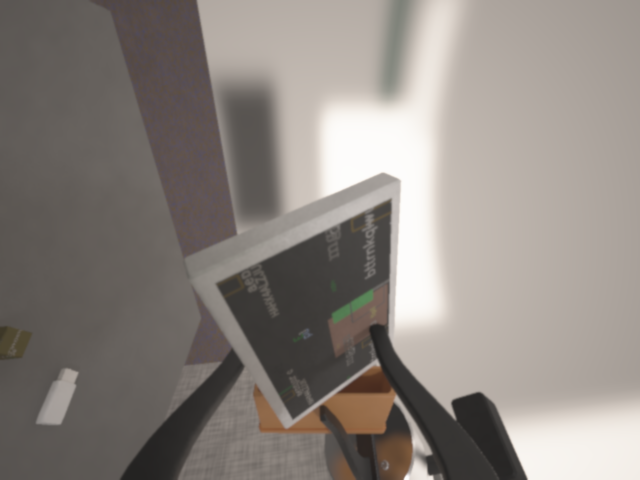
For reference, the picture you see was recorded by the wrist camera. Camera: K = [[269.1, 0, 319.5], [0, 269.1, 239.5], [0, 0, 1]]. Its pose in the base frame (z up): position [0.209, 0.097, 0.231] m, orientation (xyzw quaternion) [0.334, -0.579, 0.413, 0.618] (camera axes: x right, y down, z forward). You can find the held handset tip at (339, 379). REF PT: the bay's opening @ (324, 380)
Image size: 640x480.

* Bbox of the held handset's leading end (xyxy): [279, 339, 392, 428]
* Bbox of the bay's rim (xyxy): [256, 367, 392, 393]
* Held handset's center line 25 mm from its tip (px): (334, 355)
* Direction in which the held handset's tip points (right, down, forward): [0.14, 0.77, 0.62]
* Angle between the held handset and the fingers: 71 degrees
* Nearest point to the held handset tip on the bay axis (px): (324, 373)
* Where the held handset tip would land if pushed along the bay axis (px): (338, 385)
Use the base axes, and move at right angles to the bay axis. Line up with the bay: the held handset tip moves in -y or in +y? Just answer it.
-y
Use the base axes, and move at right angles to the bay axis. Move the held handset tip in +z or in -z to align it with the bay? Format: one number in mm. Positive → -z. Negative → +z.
7.5
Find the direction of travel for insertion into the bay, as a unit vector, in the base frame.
[-0.98, -0.17, -0.01]
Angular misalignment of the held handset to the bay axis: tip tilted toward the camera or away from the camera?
Away
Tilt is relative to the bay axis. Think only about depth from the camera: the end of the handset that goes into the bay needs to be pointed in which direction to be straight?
Toward the camera
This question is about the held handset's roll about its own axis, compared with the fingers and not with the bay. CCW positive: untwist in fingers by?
-31°
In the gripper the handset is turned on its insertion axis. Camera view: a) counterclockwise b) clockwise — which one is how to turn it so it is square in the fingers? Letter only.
b
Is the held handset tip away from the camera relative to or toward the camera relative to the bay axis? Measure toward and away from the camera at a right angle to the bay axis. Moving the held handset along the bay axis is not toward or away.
Toward
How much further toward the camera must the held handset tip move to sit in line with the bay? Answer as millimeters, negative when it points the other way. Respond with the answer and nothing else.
-1.8
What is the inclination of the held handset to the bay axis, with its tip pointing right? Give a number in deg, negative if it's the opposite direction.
9
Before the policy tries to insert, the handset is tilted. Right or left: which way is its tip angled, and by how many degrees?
Right, 9 degrees
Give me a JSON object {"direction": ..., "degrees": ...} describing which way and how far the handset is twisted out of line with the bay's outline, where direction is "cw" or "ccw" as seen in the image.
{"direction": "ccw", "degrees": 31}
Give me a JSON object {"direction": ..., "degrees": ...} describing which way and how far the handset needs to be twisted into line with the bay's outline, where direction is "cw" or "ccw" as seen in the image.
{"direction": "cw", "degrees": 31}
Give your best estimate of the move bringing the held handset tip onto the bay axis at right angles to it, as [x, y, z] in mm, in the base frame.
[0.8, -3.8, -7.5]
